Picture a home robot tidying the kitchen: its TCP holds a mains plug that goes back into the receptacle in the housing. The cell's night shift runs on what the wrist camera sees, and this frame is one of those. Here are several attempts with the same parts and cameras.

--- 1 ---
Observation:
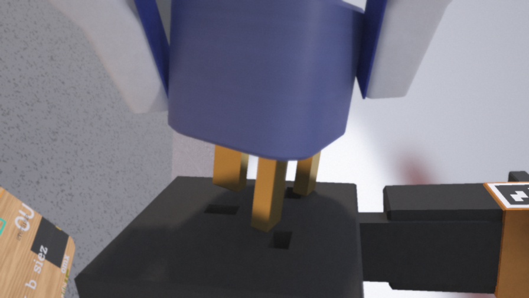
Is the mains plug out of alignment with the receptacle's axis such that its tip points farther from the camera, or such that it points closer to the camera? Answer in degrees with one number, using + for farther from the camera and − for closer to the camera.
-1

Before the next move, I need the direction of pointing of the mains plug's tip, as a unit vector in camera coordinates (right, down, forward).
[-0.11, 0.94, 0.31]

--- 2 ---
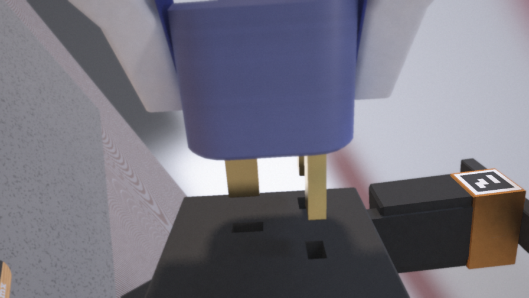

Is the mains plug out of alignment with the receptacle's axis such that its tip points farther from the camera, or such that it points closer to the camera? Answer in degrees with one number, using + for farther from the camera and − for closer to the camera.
0

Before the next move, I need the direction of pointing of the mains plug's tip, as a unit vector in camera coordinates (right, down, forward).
[0.06, 0.92, 0.38]

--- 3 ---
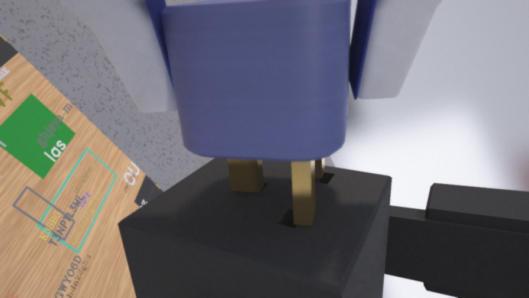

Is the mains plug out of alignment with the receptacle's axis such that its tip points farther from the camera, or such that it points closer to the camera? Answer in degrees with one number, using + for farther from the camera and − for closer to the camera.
+2

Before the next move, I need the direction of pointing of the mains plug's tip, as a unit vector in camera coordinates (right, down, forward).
[0.07, 0.91, 0.40]

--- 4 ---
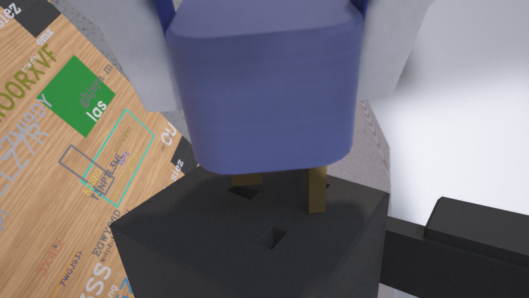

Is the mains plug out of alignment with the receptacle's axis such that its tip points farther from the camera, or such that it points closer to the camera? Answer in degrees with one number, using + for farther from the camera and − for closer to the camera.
+8

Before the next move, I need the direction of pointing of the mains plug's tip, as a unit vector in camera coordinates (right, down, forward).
[0.07, 0.80, 0.60]

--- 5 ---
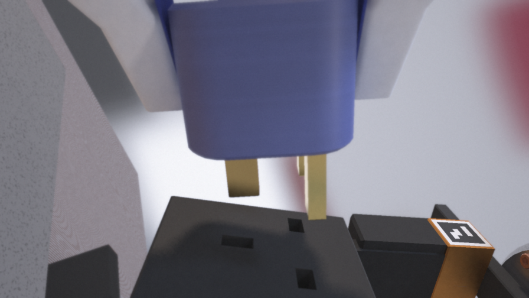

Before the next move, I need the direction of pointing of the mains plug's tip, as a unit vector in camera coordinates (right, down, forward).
[0.06, 0.92, 0.38]

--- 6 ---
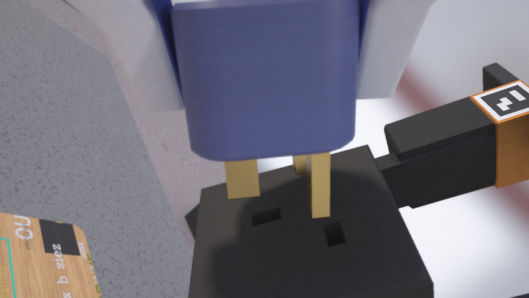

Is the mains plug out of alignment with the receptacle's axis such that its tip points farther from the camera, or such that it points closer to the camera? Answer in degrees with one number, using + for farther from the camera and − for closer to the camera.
-13

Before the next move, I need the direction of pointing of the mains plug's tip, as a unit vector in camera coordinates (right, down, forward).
[0.06, 0.92, 0.38]

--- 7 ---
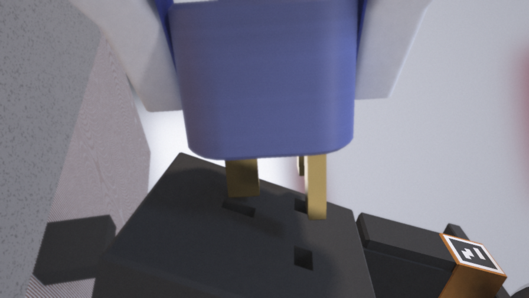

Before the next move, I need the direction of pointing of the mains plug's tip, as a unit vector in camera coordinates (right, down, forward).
[0.06, 0.92, 0.38]

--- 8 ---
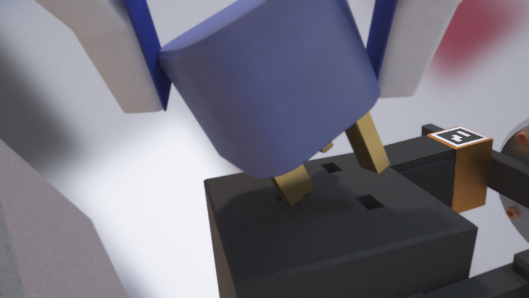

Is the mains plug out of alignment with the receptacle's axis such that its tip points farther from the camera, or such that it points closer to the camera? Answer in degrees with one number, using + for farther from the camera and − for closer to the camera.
+9

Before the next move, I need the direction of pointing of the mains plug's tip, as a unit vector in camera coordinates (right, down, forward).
[0.45, 0.79, 0.42]
